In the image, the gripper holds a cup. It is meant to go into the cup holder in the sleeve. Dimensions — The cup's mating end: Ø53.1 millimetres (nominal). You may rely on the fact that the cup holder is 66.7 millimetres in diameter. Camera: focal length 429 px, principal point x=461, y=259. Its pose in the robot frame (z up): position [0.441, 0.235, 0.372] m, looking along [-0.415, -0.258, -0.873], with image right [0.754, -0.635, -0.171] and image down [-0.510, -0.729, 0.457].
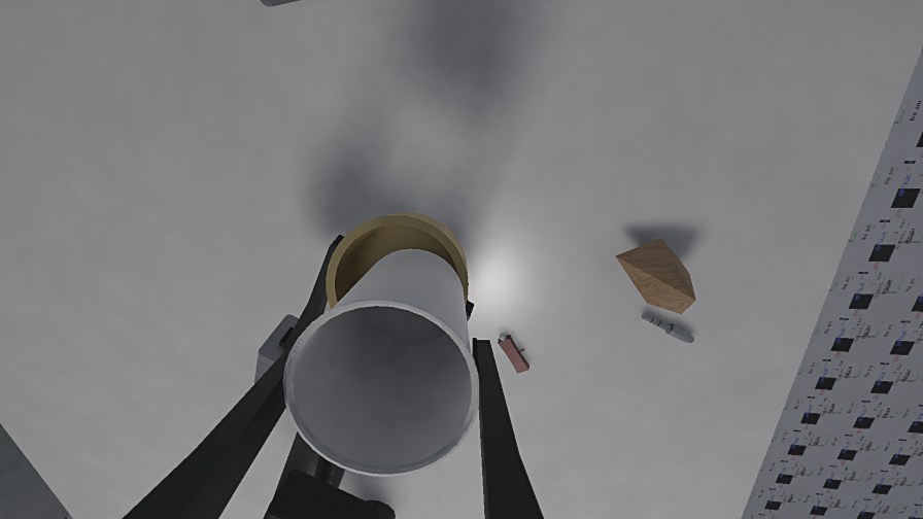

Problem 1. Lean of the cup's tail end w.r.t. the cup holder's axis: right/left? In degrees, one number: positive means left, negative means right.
-0.1
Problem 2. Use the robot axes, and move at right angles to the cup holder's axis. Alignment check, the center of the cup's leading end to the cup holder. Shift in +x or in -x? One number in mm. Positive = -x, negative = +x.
4.0
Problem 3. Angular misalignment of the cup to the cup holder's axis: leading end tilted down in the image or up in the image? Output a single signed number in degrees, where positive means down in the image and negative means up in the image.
-5.7
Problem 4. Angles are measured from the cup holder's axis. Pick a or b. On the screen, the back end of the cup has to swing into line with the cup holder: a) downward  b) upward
b
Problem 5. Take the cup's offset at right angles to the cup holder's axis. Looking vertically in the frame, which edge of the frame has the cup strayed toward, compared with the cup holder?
The bottom edge
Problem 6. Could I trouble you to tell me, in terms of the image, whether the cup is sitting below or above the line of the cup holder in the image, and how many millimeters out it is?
Below, 5.0 mm
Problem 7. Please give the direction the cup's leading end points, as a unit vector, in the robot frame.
[-0.28, -0.07, -0.96]
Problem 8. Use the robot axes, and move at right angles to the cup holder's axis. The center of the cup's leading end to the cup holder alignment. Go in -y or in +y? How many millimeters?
9.5 mm +y
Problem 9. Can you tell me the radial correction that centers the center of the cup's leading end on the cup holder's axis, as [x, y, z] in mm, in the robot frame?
[-4.0, 9.5, -0.1]
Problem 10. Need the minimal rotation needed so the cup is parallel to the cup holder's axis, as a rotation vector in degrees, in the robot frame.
[-4, 4, 1]
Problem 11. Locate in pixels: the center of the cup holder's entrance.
x=397, y=286
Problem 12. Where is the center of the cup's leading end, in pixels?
x=413, y=298
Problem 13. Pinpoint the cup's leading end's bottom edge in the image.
x=414, y=345
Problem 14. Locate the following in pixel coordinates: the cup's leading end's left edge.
x=362, y=298
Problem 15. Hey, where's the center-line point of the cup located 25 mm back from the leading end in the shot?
x=407, y=316
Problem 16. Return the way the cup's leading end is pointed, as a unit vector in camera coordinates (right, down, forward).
[0.00, -0.24, 0.97]
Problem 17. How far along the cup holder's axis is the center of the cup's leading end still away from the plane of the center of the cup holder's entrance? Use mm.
Unclear when looking along the axis: about 0 to 16 mm. A look from the side would help.
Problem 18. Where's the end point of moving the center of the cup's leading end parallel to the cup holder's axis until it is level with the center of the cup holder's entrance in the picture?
x=414, y=295
